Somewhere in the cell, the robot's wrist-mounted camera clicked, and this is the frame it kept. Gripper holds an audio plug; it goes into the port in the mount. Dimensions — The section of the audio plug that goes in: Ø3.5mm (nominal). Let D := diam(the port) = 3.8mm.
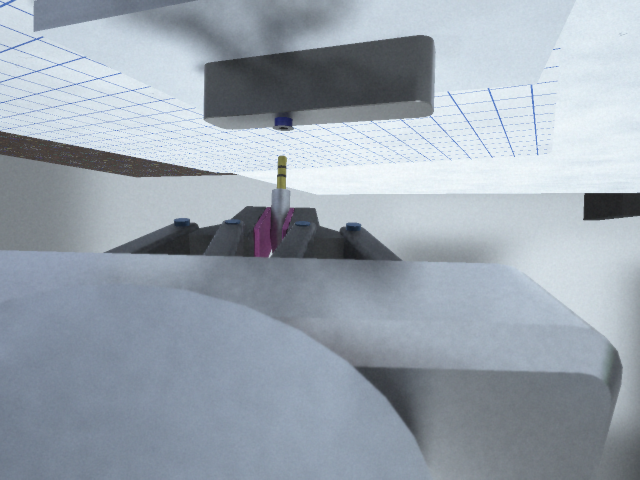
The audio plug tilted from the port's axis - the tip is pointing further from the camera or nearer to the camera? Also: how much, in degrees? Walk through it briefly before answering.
If it were straight, the audio plug would be seen about 80° from end-on
It's seen about 70° from end-on
Its rear end leans 80 - 70 = 10° nearer to the camera, so its tip points further from the camera
Final answer: 10° further
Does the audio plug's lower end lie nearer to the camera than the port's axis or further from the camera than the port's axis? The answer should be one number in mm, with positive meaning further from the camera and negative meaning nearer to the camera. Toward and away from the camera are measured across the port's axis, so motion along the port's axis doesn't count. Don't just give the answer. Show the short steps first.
Tip at x=282, y=156, port at x=283, y=128
Gap along the axis ≈ 11.2 mm
Pushed straight in, it lands at x=283, y=127
Its miss has a component of 0.8 px nearer to the camera
Scale that way ≈ 0.63 px/mm
Offset = 0.8 / 0.63 = 1.3 mm
Final answer: -1.3
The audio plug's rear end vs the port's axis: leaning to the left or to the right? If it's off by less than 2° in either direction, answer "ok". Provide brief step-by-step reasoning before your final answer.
Tip at x=282, y=156
30 mm back along its center line: x=279, y=232
If it were straight, that would be at x=280, y=233
The difference has a component of 1.0 px to the left
At about 2.61 px/mm, that's 1.0 / 2.61 = 0.4 mm
Its rear end leans asin(0.4 / 30) = 1° that way, so its tip points to the right
Final answer: ok
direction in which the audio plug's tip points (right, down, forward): [0.02, -0.99, 0.16]
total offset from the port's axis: 1.3 mm
